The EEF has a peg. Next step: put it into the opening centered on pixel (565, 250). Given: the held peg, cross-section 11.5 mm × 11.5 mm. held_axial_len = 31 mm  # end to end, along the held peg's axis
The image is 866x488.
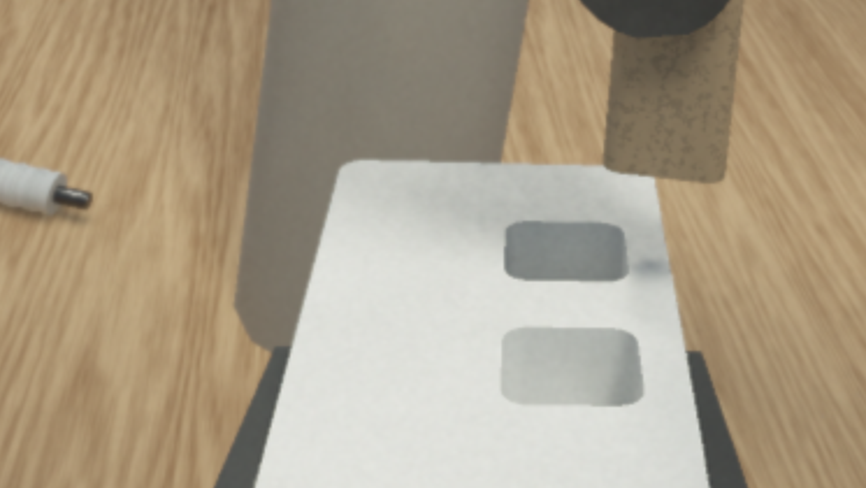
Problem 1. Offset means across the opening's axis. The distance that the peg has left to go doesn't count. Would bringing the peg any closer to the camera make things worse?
Yes
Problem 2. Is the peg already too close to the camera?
Yes
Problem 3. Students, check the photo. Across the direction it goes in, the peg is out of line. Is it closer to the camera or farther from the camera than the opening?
Closer
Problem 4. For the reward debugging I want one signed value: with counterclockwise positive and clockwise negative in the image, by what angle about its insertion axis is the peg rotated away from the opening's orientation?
-9°
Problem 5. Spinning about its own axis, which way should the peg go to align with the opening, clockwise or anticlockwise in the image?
It should go anticlockwise.
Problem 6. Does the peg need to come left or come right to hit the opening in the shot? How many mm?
Left, 9 mm
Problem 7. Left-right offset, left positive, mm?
-9 mm
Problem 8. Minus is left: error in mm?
9 mm
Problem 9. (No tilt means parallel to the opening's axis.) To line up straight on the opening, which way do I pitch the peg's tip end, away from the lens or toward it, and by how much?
Away from the lens, 2°
